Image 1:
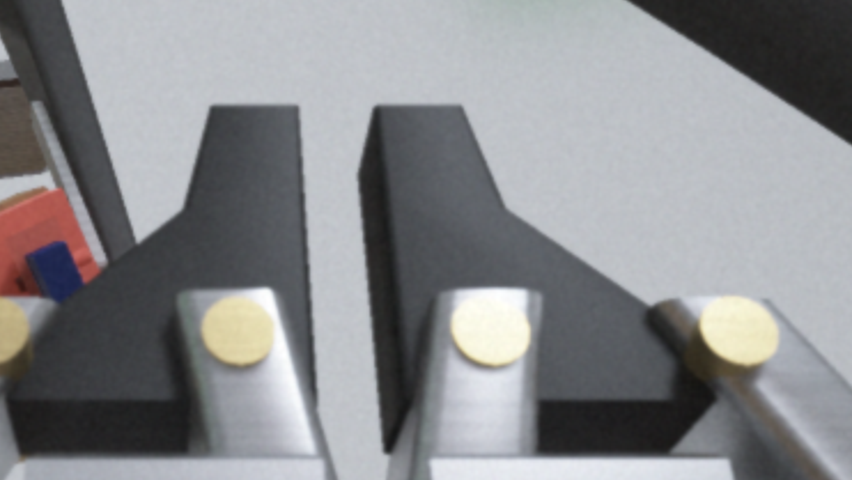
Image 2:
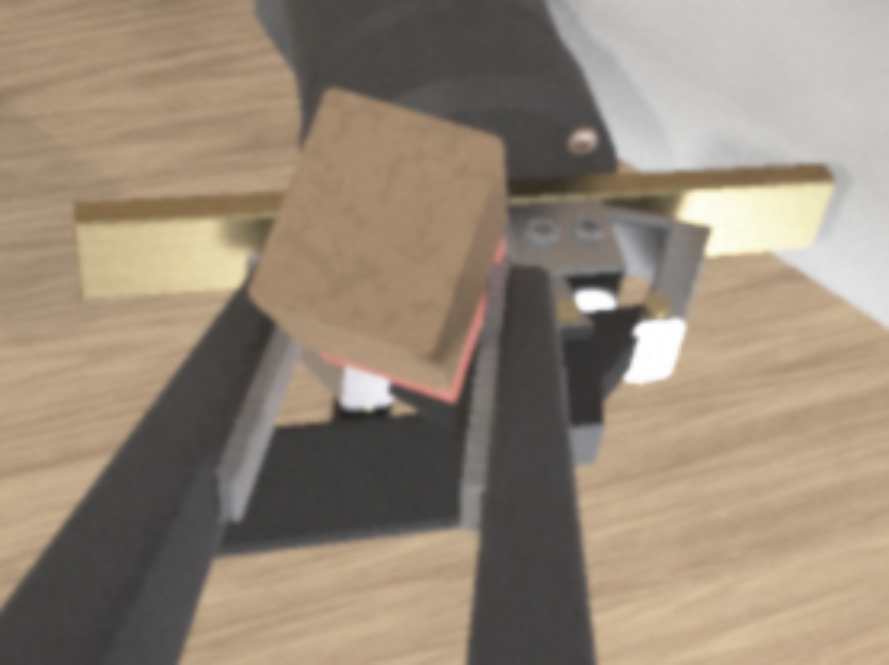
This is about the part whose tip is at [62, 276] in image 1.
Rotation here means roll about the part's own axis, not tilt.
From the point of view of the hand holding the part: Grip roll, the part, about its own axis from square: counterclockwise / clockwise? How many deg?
Clockwise, 14.9°
